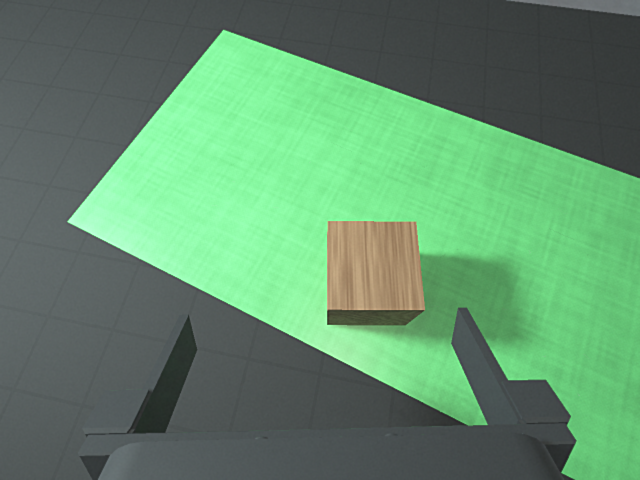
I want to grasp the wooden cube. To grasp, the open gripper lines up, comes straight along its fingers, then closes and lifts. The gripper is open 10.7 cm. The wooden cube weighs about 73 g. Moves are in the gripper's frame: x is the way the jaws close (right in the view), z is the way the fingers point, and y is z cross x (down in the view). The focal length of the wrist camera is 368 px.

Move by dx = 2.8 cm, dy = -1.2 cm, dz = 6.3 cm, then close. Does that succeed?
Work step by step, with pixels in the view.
Open fingertips: (275, 233) and (471, 228)
Their height above the table: 5.1 cm
Way in: clear.
The fingers overlap it by 0.9 cm from their tips.
Width at the pads: 4.9 cm
Once gripped, the pads press on it head-on.
Weight: about 73 g
Center of mass: (368, 276)
The pads can hold that.
Answer: Yes.

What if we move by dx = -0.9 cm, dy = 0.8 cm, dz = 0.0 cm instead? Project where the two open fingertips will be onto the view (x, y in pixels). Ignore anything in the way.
(177, 346) and (430, 340)

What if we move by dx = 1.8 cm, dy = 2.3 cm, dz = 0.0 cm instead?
(243, 370) and (487, 364)
